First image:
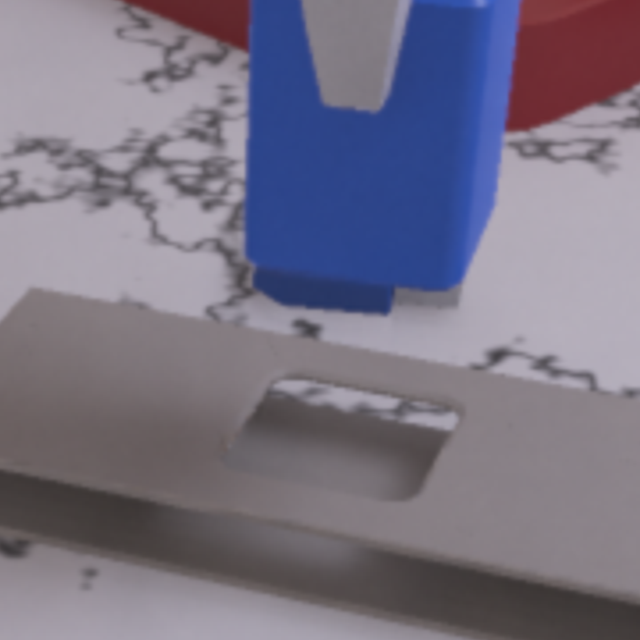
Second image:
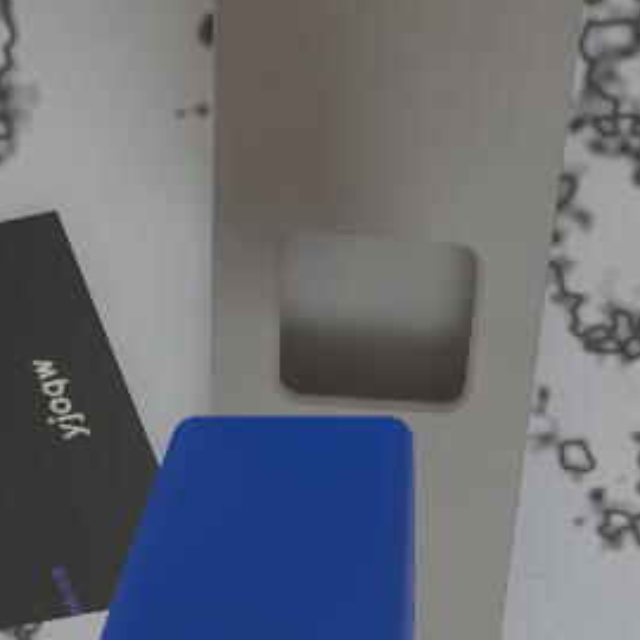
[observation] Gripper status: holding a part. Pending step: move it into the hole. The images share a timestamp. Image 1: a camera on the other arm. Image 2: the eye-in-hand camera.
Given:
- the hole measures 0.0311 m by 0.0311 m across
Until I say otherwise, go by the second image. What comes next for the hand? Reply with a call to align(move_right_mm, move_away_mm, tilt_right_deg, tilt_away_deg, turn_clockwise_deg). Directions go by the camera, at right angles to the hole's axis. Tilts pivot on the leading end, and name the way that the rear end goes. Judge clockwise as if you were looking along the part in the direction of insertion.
align(7.6, -4.9, 0, 0, 5)
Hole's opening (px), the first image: (341, 431)
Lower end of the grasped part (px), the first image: (370, 234)
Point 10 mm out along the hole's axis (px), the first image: (345, 372)
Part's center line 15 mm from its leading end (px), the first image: (379, 126)
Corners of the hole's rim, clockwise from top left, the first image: (279, 366), (466, 402), (410, 502), (212, 462)
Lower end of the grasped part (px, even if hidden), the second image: (298, 505)
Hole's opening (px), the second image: (376, 324)
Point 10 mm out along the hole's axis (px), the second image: (372, 362)
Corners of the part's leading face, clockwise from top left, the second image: (182, 417), (404, 417), (406, 587), (199, 587)
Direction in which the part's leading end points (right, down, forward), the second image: [0.00, -0.35, 0.94]
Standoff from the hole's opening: 35.7 mm
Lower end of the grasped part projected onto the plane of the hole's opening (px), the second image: (326, 344)
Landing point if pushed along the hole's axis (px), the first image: (353, 462)
